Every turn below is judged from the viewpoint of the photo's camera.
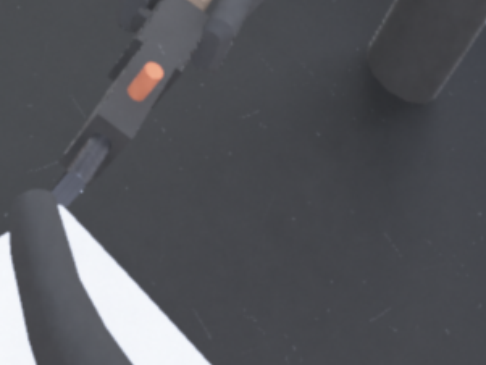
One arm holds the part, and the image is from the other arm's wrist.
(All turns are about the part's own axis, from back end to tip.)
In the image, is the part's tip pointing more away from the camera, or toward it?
Toward
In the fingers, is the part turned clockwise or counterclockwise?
Clockwise
